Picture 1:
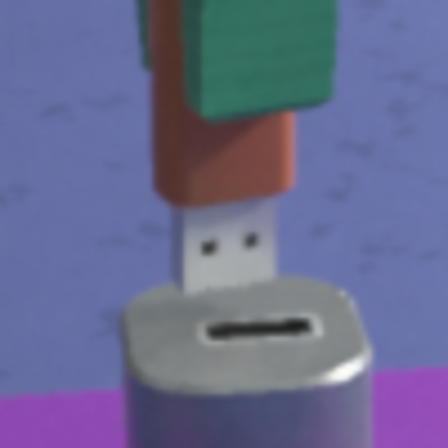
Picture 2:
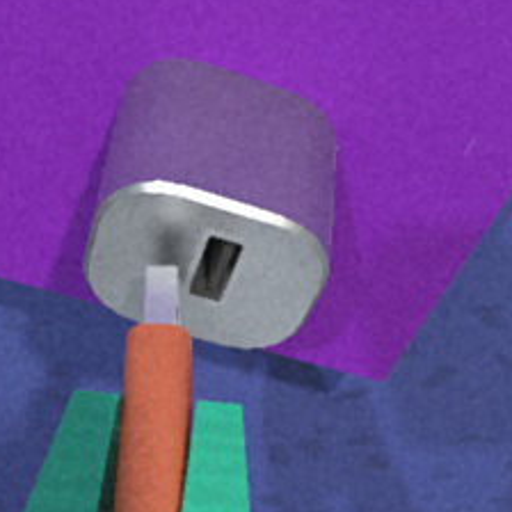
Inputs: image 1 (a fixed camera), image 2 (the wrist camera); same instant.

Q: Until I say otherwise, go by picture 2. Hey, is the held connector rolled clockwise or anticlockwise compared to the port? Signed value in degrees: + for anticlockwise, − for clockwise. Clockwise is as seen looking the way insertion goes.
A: +15

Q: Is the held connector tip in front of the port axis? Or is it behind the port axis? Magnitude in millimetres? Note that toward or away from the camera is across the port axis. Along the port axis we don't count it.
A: Behind, 2.6 mm

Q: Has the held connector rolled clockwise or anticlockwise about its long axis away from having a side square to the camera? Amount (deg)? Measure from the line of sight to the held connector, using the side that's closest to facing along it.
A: Anticlockwise, 4°

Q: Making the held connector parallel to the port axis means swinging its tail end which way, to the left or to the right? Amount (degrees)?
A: Left, 5°

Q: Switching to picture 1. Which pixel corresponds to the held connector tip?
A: [223, 279]

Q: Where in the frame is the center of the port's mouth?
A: [259, 329]

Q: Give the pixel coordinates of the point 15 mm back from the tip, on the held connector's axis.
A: [222, 165]

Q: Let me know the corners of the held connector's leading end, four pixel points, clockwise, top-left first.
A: [170, 280], [263, 264], [277, 279], [182, 295]

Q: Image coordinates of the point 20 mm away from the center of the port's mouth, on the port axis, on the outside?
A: [254, 170]

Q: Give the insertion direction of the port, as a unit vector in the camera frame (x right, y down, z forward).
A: [0.03, 0.93, 0.36]

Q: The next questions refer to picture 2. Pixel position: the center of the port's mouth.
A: [214, 269]

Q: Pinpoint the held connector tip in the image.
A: [163, 295]

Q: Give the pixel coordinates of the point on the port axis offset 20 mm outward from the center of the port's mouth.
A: [200, 378]

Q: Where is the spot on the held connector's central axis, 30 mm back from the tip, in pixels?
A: [155, 469]

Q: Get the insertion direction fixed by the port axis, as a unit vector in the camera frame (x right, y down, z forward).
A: [0.06, -0.85, 0.52]

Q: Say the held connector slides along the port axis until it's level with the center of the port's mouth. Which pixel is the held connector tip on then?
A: [167, 273]

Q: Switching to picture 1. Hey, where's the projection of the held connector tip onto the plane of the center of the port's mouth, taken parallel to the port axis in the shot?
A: [224, 311]
